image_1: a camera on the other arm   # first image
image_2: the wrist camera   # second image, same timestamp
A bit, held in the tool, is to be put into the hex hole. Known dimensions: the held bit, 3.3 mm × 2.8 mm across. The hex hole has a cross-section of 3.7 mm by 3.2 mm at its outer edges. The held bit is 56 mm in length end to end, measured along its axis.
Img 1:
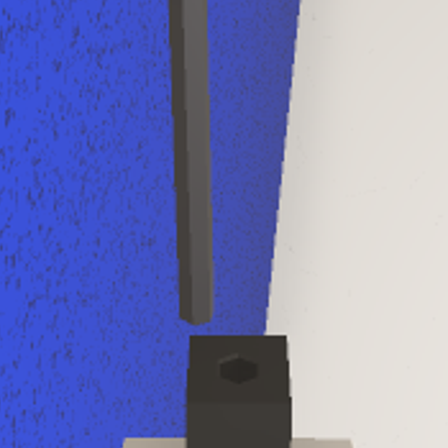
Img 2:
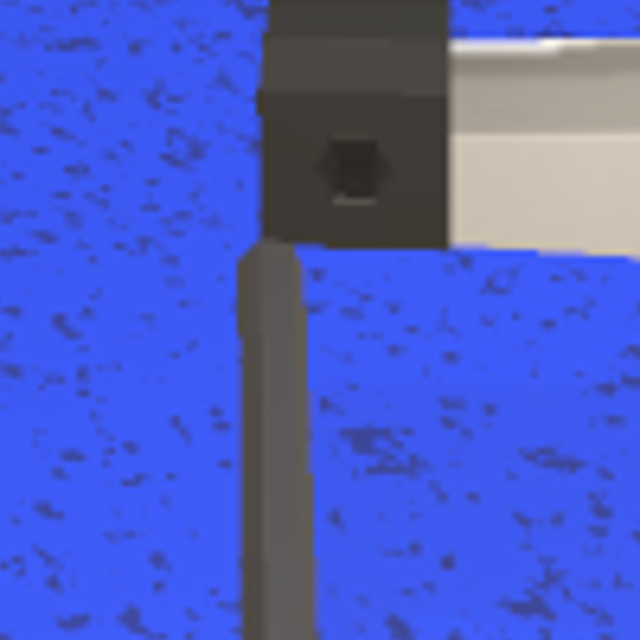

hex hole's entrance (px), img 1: (238, 367)
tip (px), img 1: (196, 315)
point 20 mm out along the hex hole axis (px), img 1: (237, 159)
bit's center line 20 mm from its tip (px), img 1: (191, 117)
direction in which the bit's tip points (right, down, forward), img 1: [0.02, 0.94, 0.35]
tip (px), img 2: (271, 263)
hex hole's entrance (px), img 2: (354, 171)
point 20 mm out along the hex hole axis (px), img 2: (339, 426)
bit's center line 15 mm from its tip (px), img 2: (275, 461)
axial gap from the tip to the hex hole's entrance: 0.25 cm
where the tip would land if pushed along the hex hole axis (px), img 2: (274, 234)
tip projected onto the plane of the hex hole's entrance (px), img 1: (197, 339)

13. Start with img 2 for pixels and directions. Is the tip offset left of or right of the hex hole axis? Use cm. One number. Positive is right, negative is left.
-0.37

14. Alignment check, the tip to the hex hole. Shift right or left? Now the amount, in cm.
0.37 cm right

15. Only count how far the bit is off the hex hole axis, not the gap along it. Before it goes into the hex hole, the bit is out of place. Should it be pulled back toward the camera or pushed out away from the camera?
Pulled back

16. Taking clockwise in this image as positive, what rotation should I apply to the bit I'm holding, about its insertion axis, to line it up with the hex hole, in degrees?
-11°

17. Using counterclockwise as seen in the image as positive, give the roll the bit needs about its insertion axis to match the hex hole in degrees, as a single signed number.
11

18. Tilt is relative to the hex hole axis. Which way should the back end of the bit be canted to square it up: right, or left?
It should be canted left.

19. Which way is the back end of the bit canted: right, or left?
It's canted right.
